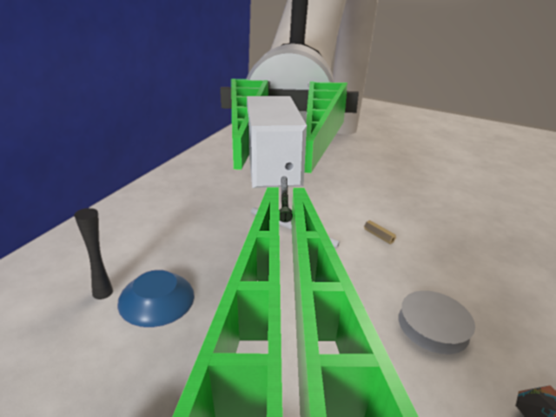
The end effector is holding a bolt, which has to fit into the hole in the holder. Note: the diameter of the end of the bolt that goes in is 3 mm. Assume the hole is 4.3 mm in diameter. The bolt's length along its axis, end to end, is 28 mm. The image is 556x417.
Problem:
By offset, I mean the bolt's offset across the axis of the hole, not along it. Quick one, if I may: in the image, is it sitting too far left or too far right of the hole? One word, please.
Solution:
left
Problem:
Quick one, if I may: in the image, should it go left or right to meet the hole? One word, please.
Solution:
right
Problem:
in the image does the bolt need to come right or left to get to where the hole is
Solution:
right
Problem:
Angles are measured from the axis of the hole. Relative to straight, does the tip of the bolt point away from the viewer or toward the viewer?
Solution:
toward
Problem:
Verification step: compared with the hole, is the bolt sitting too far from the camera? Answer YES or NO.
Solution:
NO
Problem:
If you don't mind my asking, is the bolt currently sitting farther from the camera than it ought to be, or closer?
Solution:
closer
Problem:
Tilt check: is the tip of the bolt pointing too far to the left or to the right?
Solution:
right
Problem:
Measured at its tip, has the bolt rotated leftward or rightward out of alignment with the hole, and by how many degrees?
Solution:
Rightward, 8°
